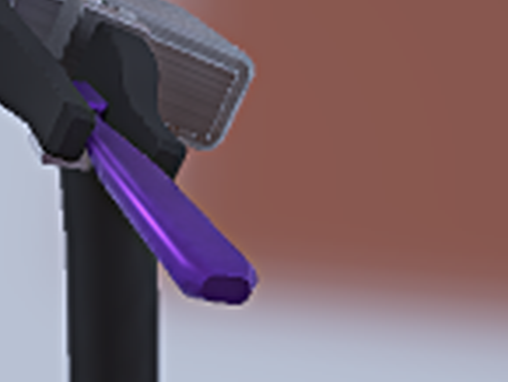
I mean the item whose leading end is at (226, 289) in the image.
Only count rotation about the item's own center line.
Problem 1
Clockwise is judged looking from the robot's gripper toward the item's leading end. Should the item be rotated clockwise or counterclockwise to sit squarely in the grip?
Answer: Counterclockwise
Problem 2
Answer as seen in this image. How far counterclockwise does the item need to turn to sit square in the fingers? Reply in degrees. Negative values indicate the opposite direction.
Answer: -13
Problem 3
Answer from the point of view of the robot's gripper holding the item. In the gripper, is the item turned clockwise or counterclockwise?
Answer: Clockwise
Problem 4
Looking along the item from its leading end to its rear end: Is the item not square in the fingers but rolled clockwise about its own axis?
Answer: No
